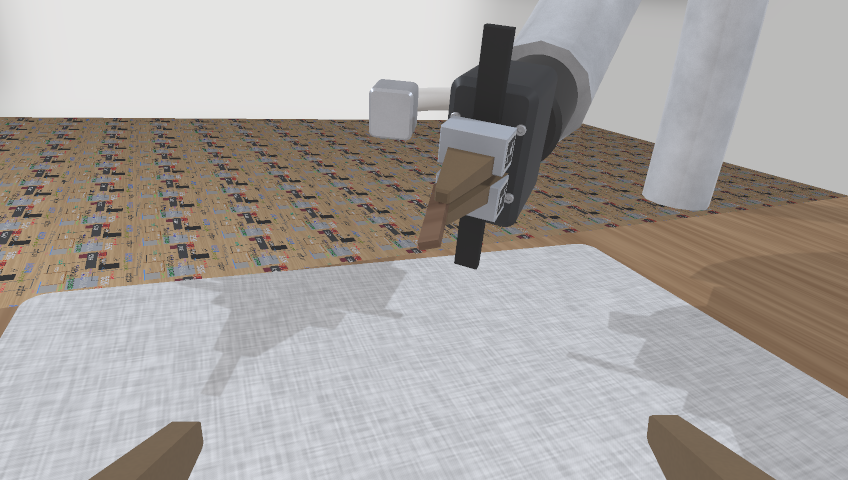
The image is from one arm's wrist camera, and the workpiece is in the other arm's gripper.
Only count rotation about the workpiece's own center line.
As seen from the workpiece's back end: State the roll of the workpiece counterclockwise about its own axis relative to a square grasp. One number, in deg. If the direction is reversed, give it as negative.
-19
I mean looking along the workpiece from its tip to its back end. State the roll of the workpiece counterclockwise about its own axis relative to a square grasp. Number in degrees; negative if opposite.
19
